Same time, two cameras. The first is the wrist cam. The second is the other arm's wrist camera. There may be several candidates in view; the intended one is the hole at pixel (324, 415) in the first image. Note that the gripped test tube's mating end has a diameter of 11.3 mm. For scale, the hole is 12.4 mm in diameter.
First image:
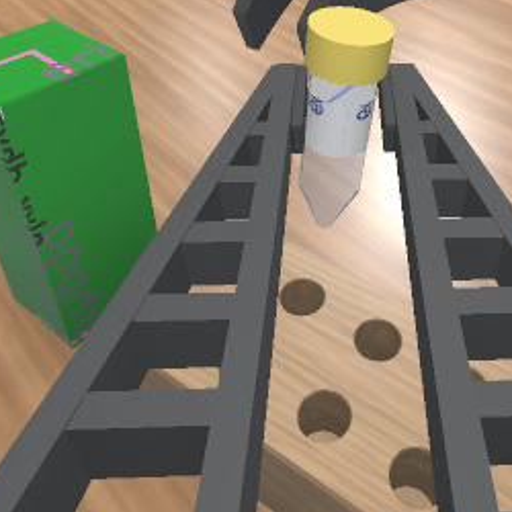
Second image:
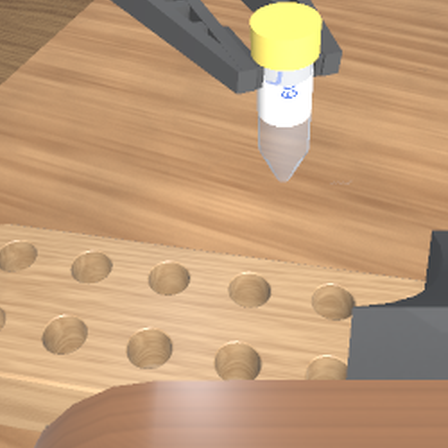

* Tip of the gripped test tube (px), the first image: (323, 223)
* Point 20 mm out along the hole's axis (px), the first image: (327, 365)
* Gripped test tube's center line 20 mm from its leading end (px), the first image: (335, 140)
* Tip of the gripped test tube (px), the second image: (283, 178)
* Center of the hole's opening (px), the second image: (249, 289)
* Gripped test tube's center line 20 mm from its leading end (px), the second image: (284, 111)
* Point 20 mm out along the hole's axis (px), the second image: (252, 244)
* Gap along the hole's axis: 52.5 mm
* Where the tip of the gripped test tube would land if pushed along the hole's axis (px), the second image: (270, 311)
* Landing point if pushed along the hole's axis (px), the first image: (317, 378)
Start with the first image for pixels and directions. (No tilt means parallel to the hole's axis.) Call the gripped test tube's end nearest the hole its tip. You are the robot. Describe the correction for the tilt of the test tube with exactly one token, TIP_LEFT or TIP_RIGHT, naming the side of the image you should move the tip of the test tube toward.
TIP_RIGHT
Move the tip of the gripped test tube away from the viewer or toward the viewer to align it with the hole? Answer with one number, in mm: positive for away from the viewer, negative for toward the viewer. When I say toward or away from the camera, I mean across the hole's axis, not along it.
-9.3
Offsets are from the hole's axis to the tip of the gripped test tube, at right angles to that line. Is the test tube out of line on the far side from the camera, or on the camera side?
On the far side from the camera, 9.3 mm.
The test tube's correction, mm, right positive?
2.1 mm
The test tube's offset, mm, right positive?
-2.1 mm
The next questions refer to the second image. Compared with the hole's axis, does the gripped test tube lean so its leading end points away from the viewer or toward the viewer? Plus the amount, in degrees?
2° away
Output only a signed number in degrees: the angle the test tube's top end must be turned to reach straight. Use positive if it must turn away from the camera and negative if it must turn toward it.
2
